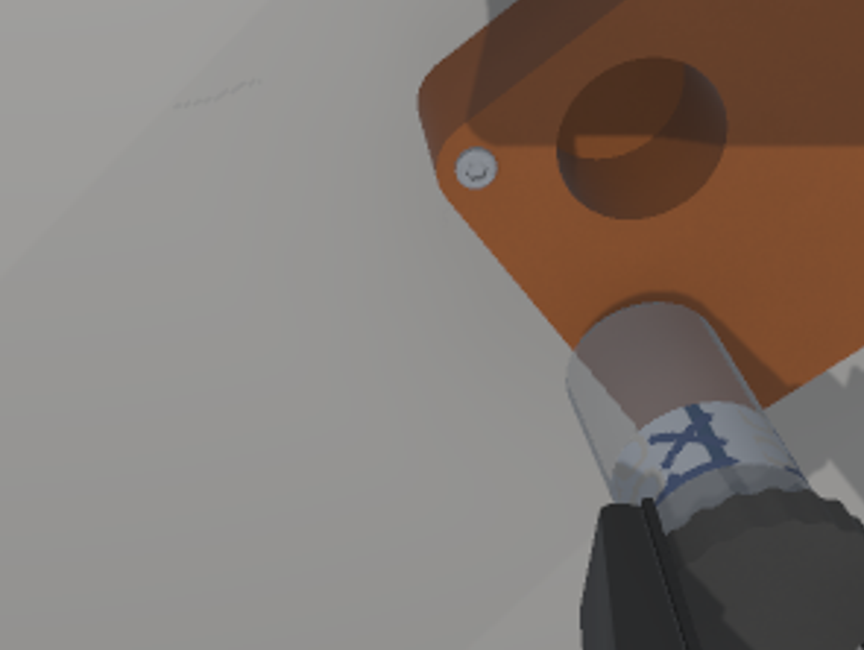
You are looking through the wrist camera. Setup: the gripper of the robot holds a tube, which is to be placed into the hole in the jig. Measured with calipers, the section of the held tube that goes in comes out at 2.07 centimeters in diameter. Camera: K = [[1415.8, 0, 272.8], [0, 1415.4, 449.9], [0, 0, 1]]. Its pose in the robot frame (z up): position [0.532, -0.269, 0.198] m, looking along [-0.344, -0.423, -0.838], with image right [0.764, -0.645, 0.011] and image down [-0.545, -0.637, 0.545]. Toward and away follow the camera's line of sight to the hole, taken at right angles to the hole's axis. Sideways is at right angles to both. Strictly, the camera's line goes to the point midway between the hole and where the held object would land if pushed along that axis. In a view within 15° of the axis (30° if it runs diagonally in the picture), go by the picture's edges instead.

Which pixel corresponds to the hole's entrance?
(641, 141)

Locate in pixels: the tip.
(640, 365)

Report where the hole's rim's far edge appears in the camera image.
(675, 207)

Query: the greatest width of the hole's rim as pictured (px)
179 px

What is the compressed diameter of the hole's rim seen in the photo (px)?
152 px

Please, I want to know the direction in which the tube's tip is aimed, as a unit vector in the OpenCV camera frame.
[-0.07, -0.59, 0.80]

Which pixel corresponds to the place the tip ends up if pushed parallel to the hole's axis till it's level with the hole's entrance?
(627, 337)

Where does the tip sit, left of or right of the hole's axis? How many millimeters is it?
left, 13 mm

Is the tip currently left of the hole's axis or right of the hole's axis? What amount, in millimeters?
left, 13 mm

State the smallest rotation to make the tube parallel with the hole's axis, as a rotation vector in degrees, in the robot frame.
[-5, -1, 0]

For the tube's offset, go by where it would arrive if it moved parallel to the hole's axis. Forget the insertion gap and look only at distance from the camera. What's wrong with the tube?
Too far from the camera.

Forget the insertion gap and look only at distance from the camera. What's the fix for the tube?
Move it toward the camera.

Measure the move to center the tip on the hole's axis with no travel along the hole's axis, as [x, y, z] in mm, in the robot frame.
[16.7, 23.1, 0.0]

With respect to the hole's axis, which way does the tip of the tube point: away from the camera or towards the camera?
towards

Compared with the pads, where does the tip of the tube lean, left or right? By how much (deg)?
left, 6°

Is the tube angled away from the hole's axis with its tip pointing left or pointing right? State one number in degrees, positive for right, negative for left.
-1

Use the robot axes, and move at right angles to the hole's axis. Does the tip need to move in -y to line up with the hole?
no

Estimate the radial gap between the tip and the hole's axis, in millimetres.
28 mm

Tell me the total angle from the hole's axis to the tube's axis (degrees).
5°
